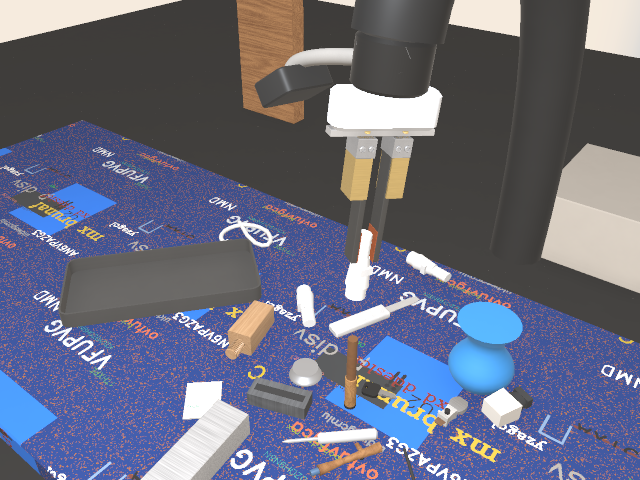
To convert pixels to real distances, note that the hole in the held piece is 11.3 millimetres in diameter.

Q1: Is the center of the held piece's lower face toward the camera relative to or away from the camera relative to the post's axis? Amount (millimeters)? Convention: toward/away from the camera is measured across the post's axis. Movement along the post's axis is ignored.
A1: Toward, 5.0 mm

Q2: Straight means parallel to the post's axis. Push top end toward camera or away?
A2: toward

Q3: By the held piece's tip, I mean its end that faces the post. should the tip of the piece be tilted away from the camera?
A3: yes

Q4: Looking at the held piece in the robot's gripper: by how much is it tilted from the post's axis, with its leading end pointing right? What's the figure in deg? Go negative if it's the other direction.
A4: -5

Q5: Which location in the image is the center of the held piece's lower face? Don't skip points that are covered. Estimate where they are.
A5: (355, 295)

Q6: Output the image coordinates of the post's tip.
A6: (352, 338)

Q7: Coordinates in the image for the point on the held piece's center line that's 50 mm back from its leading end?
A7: (362, 249)

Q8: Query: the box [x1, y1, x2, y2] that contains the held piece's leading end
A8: [344, 289, 365, 301]

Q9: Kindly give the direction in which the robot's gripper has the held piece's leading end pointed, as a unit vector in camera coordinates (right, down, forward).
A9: [-0.11, 0.88, 0.46]

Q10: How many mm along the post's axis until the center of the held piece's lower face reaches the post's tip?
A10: 59.4 mm

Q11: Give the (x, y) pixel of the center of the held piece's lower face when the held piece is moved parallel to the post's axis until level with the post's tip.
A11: (352, 342)
